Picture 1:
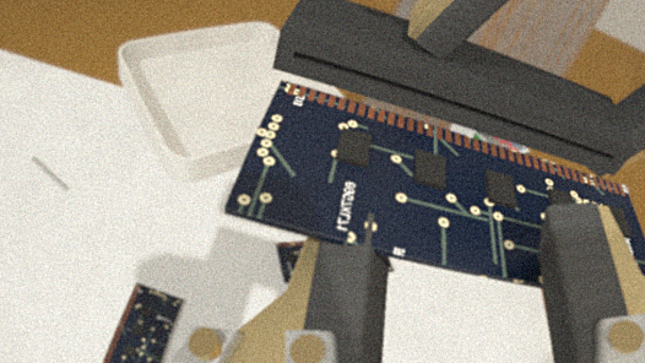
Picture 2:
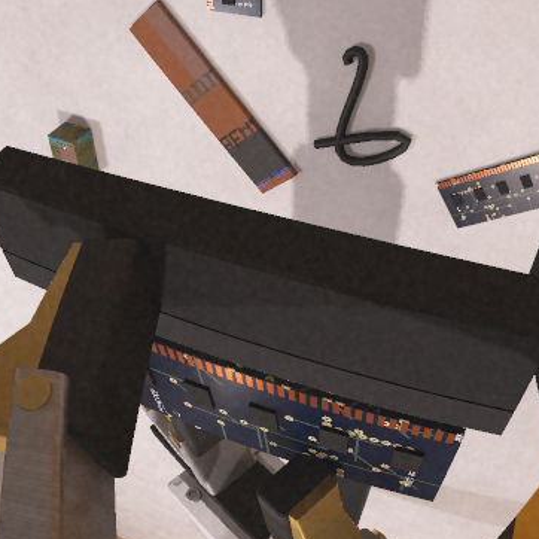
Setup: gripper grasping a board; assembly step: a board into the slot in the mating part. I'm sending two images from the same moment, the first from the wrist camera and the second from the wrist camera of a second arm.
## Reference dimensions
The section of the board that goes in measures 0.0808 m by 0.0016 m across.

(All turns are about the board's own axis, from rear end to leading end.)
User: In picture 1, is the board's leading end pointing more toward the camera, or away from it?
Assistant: away
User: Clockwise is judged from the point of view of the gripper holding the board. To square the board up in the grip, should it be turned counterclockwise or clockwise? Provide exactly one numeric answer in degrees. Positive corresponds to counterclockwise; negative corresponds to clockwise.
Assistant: 25
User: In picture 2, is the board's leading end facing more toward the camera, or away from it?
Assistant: toward
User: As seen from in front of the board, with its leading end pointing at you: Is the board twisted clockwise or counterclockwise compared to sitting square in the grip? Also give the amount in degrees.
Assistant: counterclockwise, 25°
